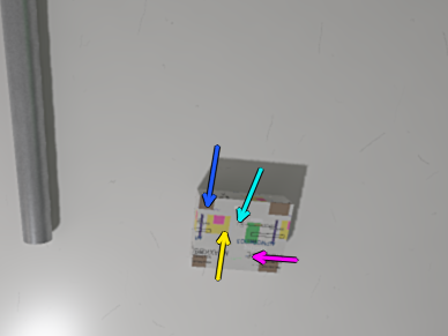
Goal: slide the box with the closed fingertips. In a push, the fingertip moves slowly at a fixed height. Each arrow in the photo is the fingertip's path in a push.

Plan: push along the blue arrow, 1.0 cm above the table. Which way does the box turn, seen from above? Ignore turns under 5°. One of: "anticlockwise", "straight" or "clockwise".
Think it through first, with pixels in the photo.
The push goes from (217, 146) to (207, 204).
In the photo, it goes mostly down.
The center of mass is at (238, 230).
The push's line passes left of the center of mass.
Pushing down, left of the center of mass, turns it counterclockwise.
Answer: anticlockwise
